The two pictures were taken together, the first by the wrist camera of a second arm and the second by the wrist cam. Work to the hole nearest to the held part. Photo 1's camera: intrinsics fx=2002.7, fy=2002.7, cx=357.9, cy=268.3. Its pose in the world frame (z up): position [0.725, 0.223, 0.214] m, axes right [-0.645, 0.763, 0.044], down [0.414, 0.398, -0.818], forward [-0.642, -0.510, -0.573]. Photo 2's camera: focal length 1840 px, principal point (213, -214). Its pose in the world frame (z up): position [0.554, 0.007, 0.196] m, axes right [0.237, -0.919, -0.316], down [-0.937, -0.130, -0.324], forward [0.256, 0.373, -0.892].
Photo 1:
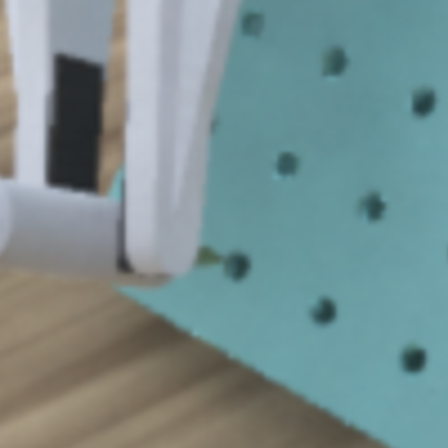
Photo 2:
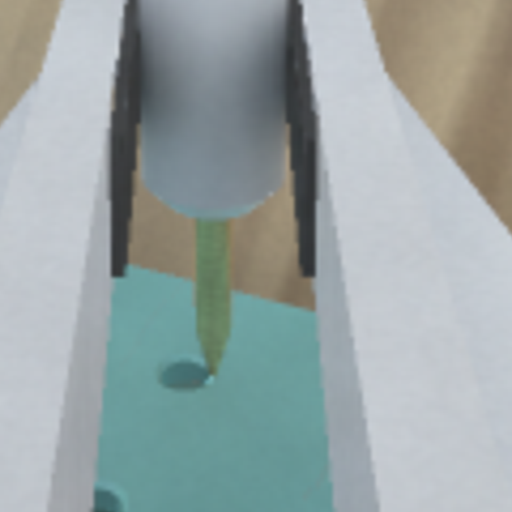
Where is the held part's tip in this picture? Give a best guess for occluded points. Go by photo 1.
(223, 259)
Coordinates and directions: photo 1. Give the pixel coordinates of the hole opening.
(237, 265)
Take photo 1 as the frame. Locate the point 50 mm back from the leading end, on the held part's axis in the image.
(4, 225)
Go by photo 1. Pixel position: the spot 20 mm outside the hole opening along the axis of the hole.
(160, 240)
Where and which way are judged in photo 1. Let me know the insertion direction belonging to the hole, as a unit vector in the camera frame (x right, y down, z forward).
[0.48, 0.18, 0.86]
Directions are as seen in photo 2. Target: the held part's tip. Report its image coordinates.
(213, 376)
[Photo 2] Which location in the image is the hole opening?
(185, 371)
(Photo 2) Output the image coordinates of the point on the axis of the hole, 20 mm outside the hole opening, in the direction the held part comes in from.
(181, 162)
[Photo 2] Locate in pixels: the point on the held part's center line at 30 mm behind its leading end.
(213, 37)
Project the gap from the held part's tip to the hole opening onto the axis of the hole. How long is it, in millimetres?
0.2 mm
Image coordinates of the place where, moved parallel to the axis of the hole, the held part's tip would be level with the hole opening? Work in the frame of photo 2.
(213, 378)
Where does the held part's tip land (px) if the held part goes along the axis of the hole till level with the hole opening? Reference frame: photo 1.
(224, 259)
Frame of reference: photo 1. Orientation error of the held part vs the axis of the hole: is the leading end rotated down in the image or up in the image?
Up
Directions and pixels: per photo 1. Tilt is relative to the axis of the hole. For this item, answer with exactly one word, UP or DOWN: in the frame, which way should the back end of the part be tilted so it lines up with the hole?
UP
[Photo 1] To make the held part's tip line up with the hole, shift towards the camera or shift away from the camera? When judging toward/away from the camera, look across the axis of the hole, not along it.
Towards
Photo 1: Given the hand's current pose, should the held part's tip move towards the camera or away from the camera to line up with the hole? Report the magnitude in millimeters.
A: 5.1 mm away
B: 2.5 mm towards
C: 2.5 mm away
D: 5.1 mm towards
B
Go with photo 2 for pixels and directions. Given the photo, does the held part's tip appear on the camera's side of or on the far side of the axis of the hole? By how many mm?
Camera's side, 0.9 mm
